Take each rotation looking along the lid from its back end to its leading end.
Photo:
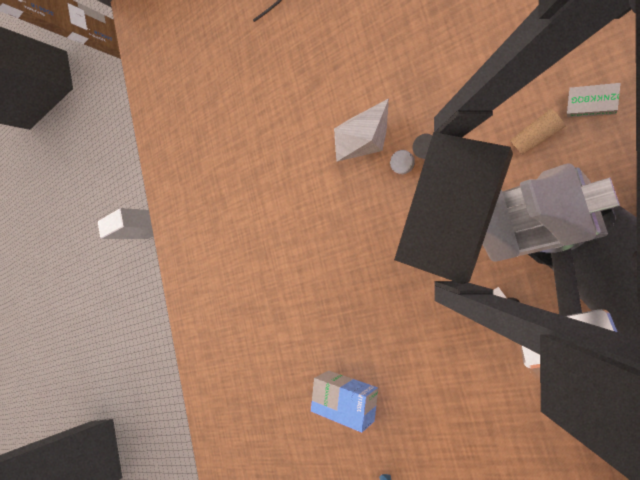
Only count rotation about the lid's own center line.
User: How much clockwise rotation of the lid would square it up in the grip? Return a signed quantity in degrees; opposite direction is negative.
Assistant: -18
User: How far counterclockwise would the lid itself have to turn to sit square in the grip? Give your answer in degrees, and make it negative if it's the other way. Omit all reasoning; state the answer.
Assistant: +18
